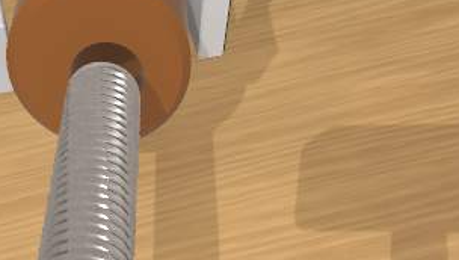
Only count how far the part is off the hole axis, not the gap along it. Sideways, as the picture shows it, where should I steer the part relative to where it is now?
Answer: Further right

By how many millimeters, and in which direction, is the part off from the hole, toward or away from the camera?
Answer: 2 mm toward the camera

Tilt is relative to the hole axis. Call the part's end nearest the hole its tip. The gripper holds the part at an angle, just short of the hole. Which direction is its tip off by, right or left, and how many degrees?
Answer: Right, 2 degrees
